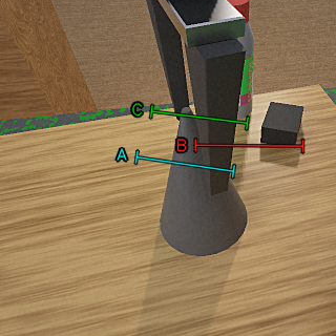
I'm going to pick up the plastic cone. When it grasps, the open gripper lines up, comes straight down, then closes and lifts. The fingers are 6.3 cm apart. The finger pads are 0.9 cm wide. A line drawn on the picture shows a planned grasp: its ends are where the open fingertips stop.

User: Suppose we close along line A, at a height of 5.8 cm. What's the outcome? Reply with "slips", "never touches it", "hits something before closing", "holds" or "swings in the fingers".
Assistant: holds
